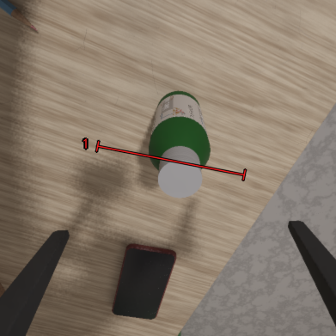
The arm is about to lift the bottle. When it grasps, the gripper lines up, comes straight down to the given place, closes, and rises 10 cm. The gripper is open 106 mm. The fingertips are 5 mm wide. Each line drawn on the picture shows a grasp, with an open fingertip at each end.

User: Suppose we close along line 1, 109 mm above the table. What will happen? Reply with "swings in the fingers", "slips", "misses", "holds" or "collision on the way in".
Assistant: holds
